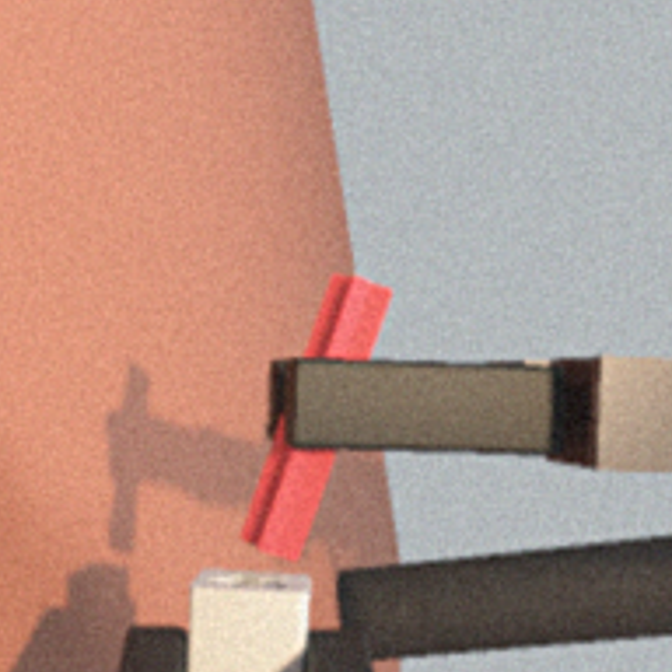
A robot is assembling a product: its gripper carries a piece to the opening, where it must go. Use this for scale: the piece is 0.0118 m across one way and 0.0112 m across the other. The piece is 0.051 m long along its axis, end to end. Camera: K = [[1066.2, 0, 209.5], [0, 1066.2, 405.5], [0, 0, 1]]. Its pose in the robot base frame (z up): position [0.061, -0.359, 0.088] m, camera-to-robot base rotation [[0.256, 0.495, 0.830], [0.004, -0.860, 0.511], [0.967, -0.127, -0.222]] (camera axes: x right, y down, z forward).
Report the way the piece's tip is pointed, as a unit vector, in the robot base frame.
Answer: [0.39, -0.81, -0.44]

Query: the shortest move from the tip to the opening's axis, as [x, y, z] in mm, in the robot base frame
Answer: [-12.4, -7.2, -0.7]

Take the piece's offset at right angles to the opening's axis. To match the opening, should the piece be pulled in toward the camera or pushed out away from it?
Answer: Pulled in

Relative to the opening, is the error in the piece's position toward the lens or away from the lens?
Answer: Away from the lens

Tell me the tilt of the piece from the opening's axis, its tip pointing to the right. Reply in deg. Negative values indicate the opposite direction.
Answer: -17.5

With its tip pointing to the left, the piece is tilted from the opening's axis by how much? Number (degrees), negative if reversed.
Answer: 17.5

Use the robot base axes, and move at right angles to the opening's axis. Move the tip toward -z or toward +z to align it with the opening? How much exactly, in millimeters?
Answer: -z, 0.7 mm

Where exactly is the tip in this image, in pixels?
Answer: (271, 551)

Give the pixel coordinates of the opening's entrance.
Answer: (251, 580)

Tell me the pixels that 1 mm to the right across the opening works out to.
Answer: 6.0

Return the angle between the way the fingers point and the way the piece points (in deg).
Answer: 72.5°

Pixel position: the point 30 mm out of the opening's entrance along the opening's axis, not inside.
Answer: (257, 400)

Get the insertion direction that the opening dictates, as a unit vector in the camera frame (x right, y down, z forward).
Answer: [-0.03, 1.00, 0.02]

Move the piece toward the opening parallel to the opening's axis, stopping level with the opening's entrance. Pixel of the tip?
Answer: (270, 567)

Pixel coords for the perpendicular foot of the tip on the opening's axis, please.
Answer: (252, 563)

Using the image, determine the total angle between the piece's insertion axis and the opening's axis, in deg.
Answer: 17.5°
